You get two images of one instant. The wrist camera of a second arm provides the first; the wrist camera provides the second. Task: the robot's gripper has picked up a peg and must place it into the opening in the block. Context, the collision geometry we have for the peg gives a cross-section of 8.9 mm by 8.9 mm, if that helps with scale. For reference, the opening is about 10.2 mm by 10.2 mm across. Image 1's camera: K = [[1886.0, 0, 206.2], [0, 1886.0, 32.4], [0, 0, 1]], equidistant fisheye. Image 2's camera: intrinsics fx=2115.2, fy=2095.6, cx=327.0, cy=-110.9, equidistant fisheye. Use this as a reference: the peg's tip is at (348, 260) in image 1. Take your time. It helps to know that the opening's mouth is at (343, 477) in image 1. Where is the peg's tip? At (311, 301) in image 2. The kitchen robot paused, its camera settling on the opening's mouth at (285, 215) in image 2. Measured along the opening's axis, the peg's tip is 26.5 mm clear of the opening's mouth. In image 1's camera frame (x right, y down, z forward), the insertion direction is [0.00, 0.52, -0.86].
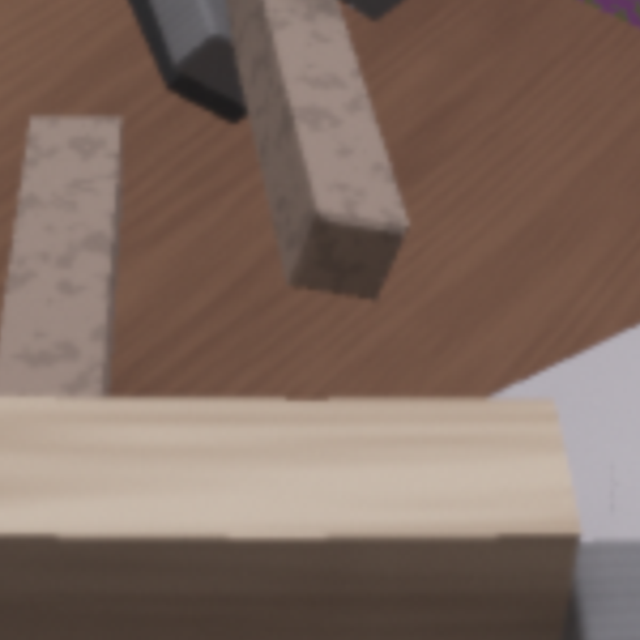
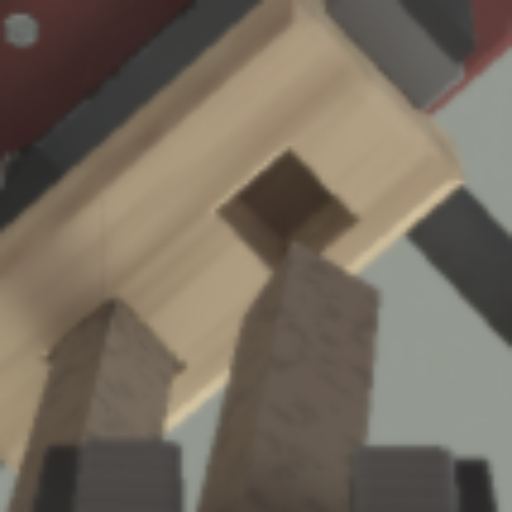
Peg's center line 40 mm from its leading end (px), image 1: (287, 32)
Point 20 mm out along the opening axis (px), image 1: (331, 319)
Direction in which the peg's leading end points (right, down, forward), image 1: [0.10, 0.52, -0.85]
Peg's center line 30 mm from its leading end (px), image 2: (285, 457)
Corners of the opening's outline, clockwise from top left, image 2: (213, 212), (288, 147), (356, 218), (282, 282)
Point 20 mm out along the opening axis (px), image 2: (284, 278)
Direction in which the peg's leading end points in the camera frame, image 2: [0.06, -0.22, 0.97]
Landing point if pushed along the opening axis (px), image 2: (309, 214)
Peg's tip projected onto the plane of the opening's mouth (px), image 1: (367, 463)

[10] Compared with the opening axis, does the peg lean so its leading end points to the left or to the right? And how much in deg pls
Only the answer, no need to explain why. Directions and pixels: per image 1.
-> Right, 6°

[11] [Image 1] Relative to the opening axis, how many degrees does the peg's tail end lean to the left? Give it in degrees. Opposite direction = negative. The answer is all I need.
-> 6

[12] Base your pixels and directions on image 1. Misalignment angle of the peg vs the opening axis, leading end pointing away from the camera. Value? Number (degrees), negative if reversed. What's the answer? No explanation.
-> 1

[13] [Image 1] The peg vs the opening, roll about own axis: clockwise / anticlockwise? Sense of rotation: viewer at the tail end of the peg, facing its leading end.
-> Anticlockwise

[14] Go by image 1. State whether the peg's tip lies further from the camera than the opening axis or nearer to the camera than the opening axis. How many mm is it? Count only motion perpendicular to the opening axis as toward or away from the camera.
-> Nearer, 1.4 mm

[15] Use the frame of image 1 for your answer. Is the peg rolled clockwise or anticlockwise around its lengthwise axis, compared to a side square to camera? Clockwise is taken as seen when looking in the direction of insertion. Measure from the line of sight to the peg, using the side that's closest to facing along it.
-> Anticlockwise

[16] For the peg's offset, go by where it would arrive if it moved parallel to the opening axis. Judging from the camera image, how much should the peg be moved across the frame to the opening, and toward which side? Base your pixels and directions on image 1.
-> 2.0 mm toward the left

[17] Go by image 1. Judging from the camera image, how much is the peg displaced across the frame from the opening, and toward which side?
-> 2.0 mm toward the right
